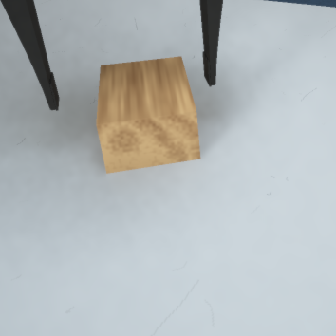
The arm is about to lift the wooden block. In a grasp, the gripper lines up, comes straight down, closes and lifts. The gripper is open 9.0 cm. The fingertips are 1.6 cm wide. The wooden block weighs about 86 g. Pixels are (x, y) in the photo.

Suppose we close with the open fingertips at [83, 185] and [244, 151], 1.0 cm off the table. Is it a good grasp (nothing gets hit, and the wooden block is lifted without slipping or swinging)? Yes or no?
No
